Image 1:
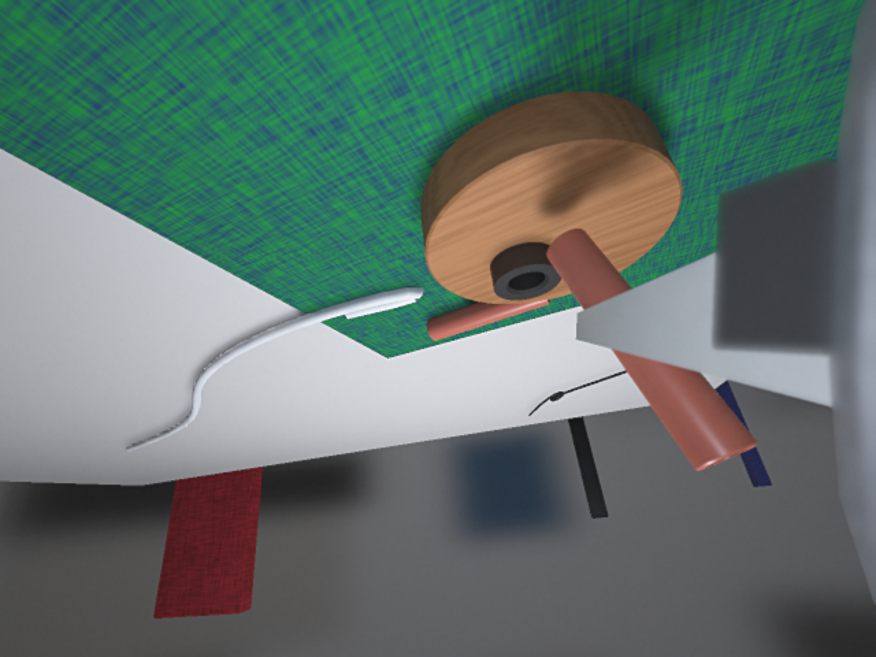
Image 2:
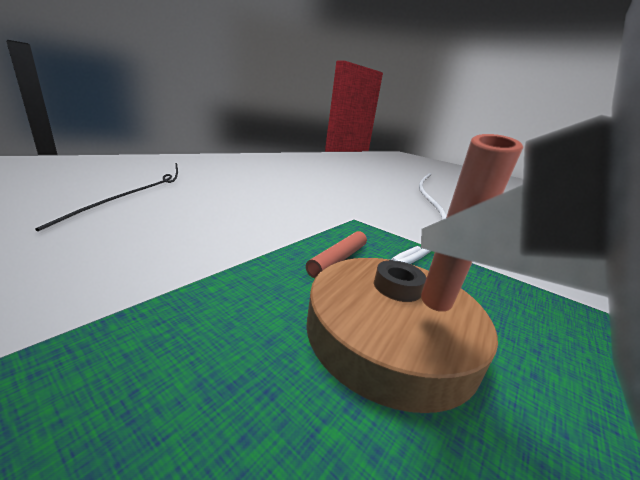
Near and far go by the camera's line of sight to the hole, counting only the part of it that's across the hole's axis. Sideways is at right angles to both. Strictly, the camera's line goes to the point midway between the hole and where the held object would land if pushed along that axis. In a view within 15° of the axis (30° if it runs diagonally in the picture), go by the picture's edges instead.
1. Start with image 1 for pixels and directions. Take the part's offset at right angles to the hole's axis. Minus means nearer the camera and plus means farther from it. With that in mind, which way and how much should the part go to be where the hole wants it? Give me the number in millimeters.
+26 mm

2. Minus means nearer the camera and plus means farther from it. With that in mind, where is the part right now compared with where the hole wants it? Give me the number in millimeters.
-26 mm

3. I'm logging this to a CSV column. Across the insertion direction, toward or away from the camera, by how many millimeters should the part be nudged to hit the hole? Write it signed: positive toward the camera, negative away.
-26

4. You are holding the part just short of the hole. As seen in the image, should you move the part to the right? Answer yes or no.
No

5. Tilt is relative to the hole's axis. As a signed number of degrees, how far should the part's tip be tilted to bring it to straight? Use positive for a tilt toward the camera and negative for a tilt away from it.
+4°

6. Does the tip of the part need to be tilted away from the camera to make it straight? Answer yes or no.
no

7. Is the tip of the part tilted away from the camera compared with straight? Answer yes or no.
yes

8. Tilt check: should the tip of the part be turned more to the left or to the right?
right

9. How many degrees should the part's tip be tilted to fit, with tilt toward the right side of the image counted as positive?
16°
